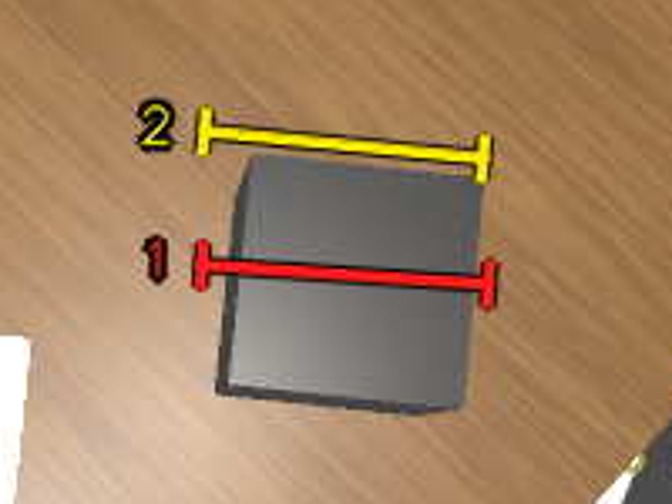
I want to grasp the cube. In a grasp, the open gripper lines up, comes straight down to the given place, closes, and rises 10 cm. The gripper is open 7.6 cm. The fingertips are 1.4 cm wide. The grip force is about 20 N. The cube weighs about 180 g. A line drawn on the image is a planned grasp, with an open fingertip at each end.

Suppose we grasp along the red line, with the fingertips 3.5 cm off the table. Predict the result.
It's held firmly, and lifts cleanly.
